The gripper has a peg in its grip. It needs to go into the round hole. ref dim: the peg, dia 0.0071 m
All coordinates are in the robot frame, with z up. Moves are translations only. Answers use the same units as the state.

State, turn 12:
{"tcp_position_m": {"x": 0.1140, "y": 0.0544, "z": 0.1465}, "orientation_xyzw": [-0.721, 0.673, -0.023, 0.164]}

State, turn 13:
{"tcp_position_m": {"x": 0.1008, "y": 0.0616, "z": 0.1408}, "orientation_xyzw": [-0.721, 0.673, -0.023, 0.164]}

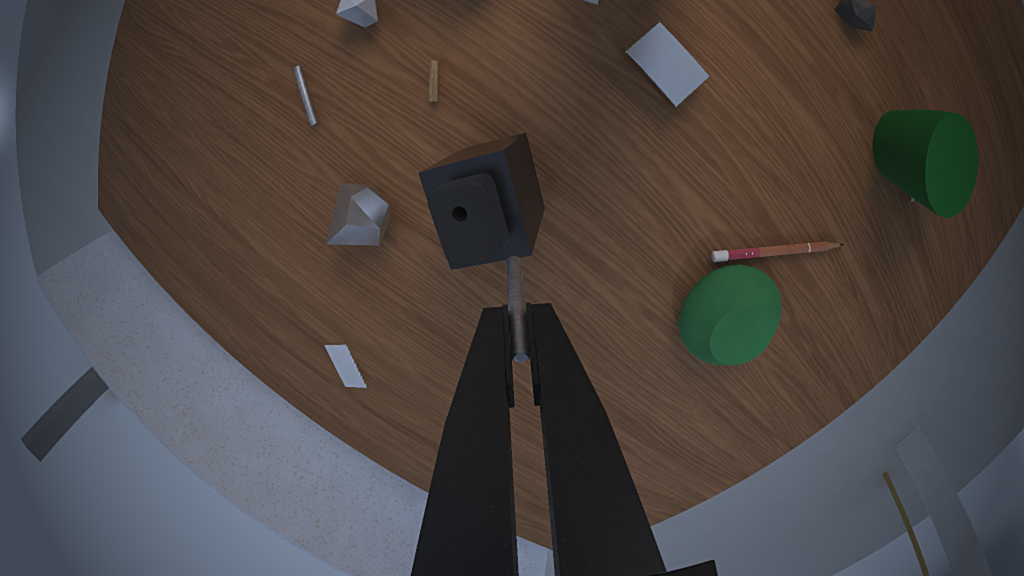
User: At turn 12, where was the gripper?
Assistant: {"x": 0.1140, "y": 0.0544, "z": 0.1465}
